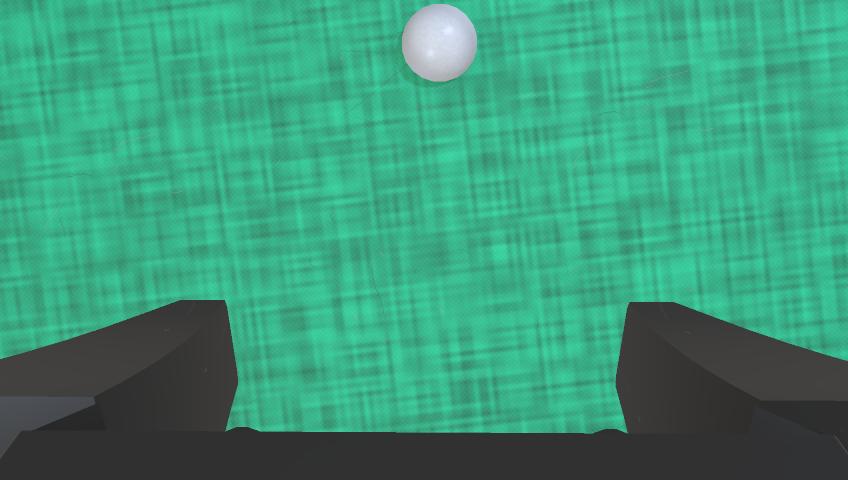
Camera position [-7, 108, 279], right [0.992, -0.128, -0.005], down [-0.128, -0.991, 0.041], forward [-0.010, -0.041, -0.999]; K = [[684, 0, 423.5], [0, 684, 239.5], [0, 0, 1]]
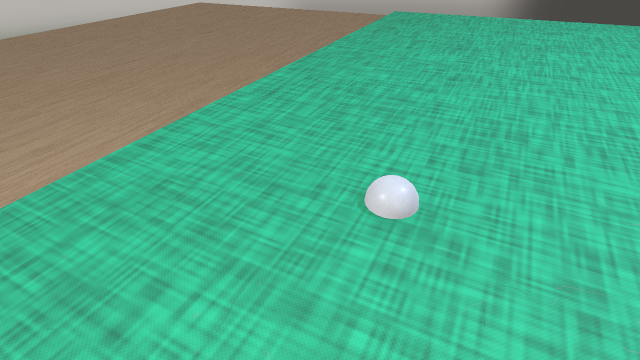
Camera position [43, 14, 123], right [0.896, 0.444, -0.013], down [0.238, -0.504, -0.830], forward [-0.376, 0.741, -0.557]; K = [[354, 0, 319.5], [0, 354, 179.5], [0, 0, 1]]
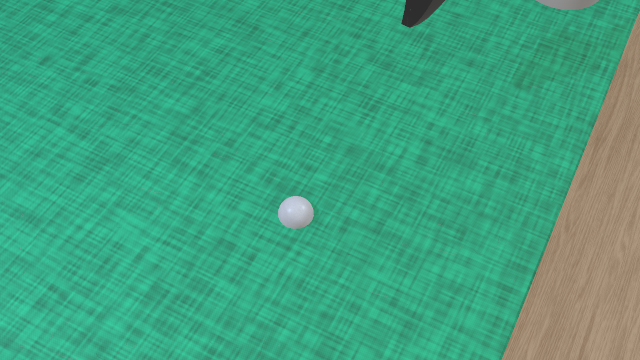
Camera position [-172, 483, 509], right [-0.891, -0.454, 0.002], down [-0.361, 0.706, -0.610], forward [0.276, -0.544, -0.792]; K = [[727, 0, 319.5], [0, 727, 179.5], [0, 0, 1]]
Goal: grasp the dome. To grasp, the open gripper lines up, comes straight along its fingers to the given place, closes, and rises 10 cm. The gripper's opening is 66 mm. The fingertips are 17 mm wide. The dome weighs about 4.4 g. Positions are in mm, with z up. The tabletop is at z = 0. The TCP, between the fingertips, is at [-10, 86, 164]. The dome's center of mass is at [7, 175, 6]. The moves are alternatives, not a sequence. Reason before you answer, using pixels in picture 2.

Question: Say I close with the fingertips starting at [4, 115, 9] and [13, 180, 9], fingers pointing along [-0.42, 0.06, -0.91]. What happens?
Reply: Open fingertips: [346, 259] and [406, 186]
Their height above the table: 9 mm
Way in: a finger hits the dome at [408, 181].
Answer: A finger hits the dome on the way in.

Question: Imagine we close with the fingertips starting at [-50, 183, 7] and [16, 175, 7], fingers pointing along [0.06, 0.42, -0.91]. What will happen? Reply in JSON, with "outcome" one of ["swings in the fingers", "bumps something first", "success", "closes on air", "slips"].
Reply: Open fingertips: [310, 162] and [408, 196]
Their height above the table: 7 mm
Way in: a finger hits the dome at [405, 194].
Answer: {"outcome": "bumps something first"}
